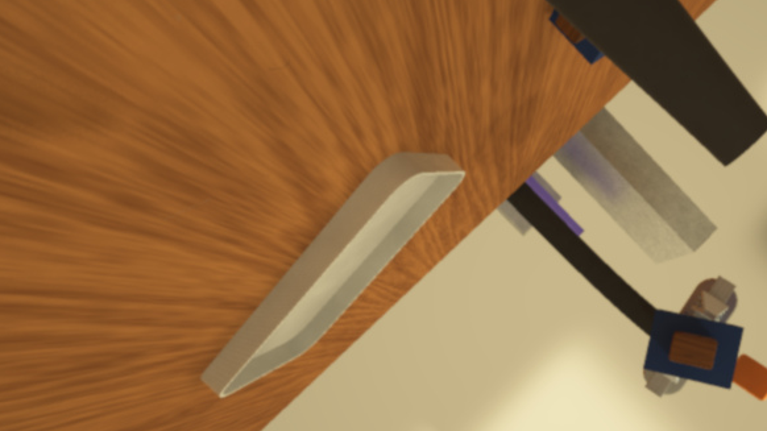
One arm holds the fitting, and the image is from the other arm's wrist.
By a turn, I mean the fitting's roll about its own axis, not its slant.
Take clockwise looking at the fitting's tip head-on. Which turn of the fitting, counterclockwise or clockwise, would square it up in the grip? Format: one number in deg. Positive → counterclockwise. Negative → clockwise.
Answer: -21
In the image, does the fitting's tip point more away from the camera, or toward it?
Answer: Toward
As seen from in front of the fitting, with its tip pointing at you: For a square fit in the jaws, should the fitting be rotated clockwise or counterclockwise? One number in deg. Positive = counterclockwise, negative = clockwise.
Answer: -21
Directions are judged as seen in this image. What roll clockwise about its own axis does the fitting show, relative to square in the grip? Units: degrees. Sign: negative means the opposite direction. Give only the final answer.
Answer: -21
